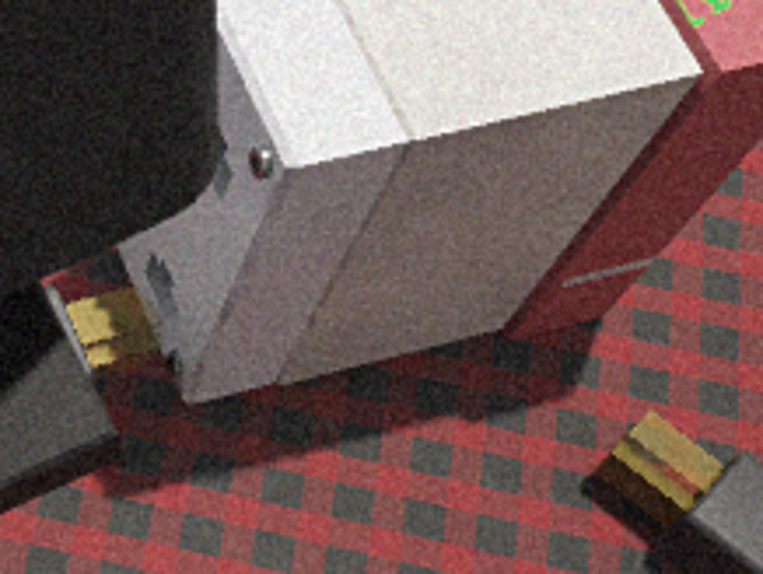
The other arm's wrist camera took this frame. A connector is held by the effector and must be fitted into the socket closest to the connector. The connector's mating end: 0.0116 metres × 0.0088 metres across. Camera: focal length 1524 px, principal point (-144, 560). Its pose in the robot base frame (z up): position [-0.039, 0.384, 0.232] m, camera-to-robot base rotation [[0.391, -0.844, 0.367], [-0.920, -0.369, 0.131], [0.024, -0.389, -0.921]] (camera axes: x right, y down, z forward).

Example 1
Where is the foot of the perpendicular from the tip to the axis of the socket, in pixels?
(135, 296)
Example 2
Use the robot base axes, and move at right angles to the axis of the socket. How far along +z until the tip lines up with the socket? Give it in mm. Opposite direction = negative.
0.7
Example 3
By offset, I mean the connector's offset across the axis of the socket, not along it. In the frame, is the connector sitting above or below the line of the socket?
Below
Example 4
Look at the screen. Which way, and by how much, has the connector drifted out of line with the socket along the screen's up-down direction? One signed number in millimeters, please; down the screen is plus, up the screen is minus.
+4.8 mm
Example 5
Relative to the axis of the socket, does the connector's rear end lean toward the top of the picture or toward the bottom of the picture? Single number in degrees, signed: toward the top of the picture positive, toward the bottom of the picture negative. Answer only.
-2.0
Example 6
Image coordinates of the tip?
(145, 323)
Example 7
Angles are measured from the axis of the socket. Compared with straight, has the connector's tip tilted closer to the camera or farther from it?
Farther from the camera.
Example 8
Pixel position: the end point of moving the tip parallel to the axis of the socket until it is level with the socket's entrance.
(171, 317)
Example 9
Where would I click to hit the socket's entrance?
(161, 289)
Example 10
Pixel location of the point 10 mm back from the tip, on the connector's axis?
(92, 338)
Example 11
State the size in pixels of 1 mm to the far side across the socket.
2.2
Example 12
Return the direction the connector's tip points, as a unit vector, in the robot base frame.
[0.69, -0.72, -0.08]
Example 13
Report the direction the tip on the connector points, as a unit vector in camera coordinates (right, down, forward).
[0.93, -0.29, 0.23]
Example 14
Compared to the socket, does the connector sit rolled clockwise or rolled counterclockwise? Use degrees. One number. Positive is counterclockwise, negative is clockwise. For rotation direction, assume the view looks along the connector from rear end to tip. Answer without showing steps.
-6.8
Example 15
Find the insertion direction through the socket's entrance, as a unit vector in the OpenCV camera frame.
[0.96, -0.25, 0.13]
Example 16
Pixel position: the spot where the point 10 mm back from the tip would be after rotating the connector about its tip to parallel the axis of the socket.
(89, 337)
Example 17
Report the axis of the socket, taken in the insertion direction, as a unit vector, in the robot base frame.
[0.63, -0.77, 0.00]
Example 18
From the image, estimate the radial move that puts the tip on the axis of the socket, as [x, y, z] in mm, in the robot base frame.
[4.0, 3.3, 0.7]
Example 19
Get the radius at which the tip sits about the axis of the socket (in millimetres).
5.2 mm
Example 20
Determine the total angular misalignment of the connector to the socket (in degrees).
6.5°
